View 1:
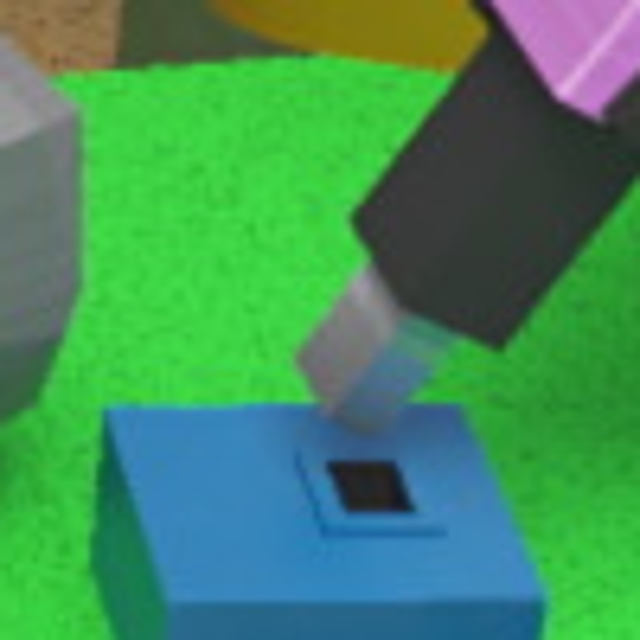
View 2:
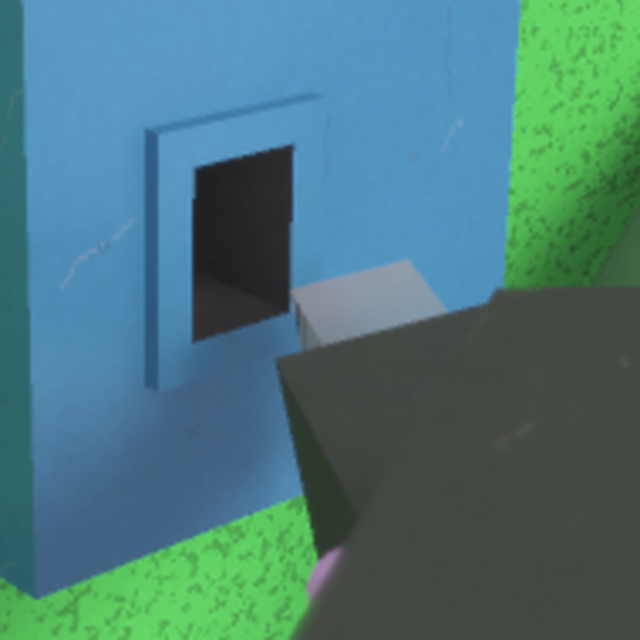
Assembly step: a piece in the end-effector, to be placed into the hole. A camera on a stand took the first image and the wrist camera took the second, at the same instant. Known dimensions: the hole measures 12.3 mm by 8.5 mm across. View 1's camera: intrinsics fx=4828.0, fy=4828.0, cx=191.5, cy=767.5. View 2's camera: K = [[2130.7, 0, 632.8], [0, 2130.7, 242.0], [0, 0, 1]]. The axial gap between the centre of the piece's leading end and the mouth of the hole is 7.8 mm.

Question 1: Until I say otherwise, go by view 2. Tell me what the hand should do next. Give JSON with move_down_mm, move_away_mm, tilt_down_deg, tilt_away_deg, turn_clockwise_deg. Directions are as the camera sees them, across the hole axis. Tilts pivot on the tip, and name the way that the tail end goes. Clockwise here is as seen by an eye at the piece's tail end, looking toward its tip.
{"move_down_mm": -3.5, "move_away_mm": -6.6, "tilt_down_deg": -13, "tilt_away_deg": 27, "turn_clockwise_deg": 11}
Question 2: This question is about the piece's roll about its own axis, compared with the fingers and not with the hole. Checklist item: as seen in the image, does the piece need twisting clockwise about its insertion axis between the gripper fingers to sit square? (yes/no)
Yes
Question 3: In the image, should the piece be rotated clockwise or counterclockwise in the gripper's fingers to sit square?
clockwise
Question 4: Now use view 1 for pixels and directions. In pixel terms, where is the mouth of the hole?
(370, 487)
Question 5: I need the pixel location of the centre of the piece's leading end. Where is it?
(333, 400)
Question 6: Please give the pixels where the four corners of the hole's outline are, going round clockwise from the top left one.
(323, 460), (395, 460), (418, 514), (345, 515)
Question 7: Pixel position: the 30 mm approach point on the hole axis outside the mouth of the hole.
(401, 253)
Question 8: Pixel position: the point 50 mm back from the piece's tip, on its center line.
(598, 62)
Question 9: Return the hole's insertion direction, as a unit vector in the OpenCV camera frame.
[-0.09, 0.83, 0.55]
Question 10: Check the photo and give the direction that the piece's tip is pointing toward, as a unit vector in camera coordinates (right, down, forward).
[-0.57, 0.71, 0.40]
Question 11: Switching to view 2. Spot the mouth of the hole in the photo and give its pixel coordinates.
(243, 242)
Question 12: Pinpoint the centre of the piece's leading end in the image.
(362, 352)
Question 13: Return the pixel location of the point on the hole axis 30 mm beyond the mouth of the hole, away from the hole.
(577, 386)
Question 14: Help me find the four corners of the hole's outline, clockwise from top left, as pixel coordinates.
(193, 167), (294, 143), (290, 312), (191, 343)
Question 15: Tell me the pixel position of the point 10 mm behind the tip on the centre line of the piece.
(399, 409)
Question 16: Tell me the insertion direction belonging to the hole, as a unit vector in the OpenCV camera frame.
[-0.76, -0.28, 0.59]
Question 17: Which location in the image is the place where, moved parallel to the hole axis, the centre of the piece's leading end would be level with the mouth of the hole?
(285, 317)
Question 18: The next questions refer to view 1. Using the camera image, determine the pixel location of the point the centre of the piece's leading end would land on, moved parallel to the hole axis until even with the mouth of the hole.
(326, 459)
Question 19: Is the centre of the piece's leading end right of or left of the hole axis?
Left
